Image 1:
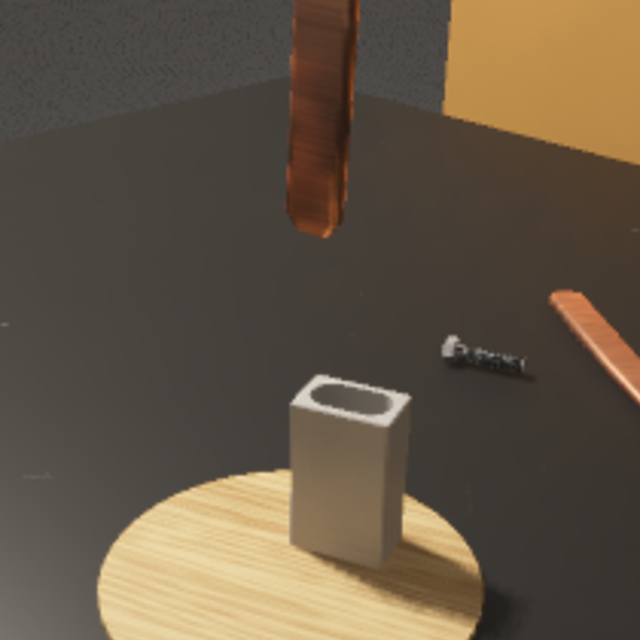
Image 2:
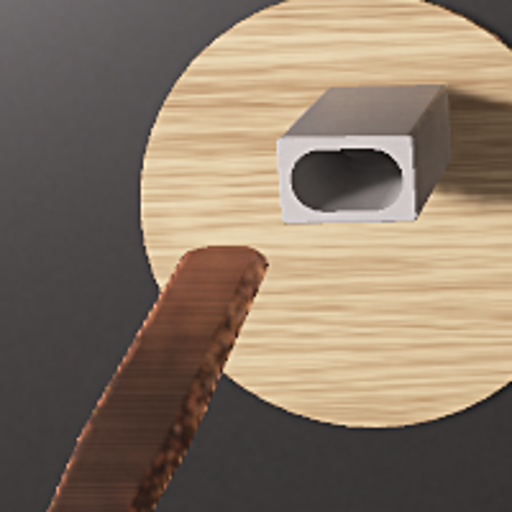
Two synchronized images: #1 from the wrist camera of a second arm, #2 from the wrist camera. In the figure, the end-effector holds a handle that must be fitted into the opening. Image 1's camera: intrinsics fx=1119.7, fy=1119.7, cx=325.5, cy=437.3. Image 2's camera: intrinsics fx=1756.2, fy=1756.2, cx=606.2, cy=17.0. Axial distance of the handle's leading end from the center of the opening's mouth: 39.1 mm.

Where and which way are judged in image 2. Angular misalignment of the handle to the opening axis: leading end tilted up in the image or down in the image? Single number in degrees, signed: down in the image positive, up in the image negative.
-4.1
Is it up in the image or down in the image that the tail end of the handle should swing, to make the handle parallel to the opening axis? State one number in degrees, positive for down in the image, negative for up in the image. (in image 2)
-4.1
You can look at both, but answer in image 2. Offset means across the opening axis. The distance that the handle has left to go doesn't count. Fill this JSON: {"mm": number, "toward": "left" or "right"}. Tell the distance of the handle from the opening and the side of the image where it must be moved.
{"mm": 10.2, "toward": "right"}
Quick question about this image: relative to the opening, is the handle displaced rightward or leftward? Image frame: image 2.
It's displaced leftward.
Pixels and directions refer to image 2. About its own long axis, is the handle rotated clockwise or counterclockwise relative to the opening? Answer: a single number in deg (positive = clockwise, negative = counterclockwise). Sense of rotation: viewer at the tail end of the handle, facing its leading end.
2.8
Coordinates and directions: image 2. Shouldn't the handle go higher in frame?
Yes
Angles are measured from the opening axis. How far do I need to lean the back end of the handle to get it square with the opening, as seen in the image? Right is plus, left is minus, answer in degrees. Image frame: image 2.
-4.3°
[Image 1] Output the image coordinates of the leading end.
[313, 231]
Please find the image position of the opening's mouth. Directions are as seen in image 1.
[351, 399]
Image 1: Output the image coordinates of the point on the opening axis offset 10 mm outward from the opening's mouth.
[353, 360]
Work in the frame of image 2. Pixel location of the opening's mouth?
[346, 180]
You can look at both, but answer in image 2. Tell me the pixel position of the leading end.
[229, 254]
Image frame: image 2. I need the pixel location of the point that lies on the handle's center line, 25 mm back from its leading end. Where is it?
[194, 322]
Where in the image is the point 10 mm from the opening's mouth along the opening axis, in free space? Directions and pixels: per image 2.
[334, 196]
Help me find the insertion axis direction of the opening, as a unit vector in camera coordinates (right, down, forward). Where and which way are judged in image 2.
[0.06, -0.18, 0.98]
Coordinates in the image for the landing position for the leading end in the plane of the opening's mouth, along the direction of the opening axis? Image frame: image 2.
[289, 183]
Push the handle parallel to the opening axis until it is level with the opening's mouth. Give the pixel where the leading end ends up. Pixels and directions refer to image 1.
[310, 390]
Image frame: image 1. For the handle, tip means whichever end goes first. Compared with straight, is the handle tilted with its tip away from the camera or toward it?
It's tilted with its tip away from the camera.
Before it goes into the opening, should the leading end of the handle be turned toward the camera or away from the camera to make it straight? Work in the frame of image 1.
toward
